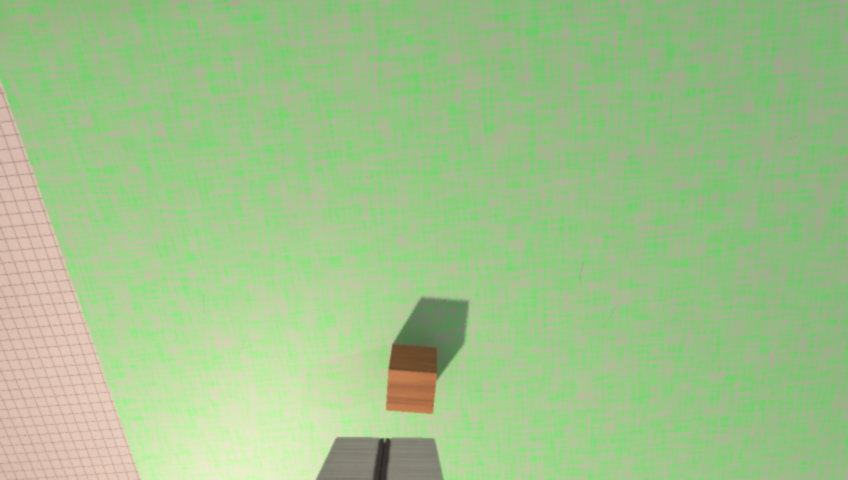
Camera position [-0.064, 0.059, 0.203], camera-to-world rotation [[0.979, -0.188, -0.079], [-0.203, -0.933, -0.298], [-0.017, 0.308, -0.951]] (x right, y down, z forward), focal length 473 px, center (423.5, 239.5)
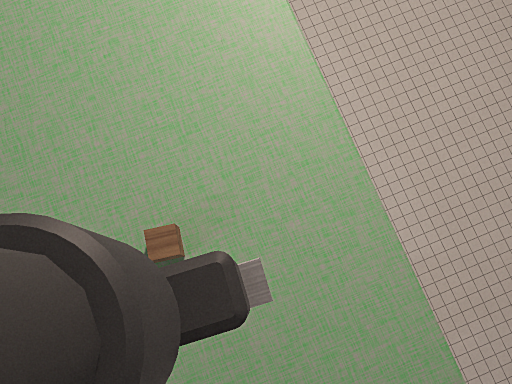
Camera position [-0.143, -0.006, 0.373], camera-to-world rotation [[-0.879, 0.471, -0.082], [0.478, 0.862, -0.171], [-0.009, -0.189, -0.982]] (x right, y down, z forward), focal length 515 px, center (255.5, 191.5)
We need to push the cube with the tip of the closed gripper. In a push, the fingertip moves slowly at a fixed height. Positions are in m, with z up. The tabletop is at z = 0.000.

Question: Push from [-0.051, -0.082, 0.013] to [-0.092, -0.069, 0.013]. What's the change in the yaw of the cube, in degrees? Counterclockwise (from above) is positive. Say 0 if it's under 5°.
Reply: 0
